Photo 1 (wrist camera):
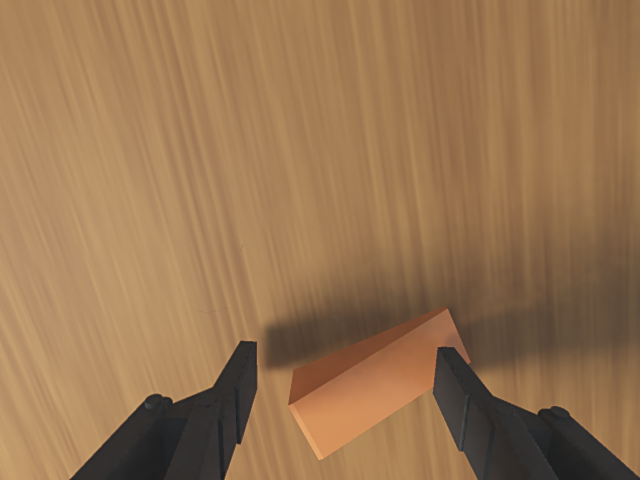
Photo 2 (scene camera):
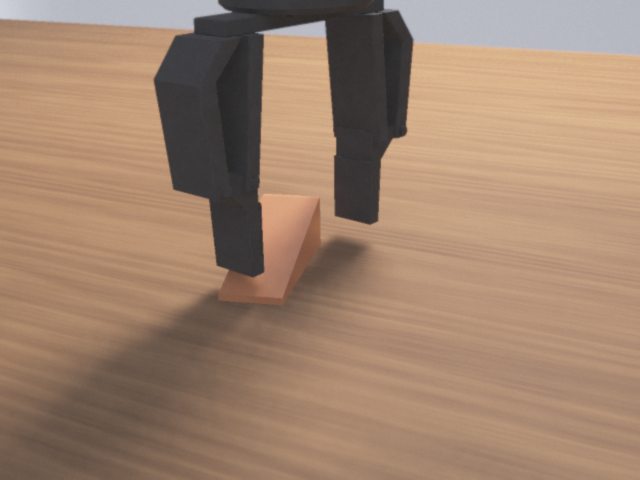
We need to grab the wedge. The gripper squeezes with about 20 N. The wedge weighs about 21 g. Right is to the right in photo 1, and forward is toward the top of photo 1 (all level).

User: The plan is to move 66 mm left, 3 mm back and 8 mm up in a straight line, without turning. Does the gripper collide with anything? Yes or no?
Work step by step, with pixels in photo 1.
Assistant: Path of the gripper's tip: (345, 367) to (172, 385)
Height above the table: 9 mm to 17 mm
After 3 mm, a finger hits the wedge at (426, 391).
Answer: Yes
